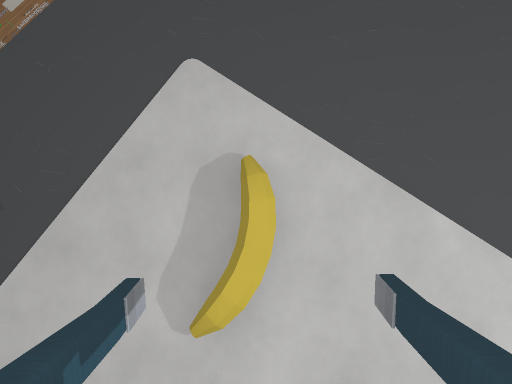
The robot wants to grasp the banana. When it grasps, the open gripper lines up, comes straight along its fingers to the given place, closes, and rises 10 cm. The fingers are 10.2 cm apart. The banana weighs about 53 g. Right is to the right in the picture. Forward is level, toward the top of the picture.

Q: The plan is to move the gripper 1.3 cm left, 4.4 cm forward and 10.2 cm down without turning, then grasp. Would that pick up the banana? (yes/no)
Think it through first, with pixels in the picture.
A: Open fingertips: (177, 220) and (308, 218)
Their height above the table: 1.0 cm
Way in: clear.
The fingers overlap it by 1.7 cm from their tips.
Width at the pads: 2.8 cm
Once gripped, the pads press on it head-on.
Weight: about 53 g
Center of mass: (245, 247)
The pads can hold that.
Answer: yes
